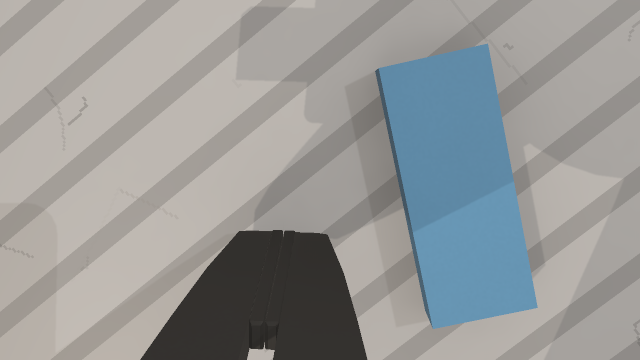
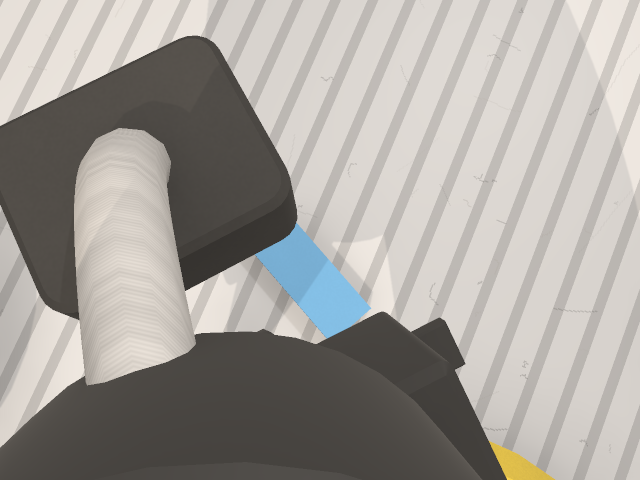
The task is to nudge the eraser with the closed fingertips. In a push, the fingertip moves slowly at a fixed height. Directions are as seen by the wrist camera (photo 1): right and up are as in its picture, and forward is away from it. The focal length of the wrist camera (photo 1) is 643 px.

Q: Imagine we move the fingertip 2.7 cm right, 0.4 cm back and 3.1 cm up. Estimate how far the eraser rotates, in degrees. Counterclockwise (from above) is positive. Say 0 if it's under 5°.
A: -29

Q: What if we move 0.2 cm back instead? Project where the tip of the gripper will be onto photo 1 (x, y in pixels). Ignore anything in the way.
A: (283, 241)

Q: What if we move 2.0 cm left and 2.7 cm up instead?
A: (184, 108)
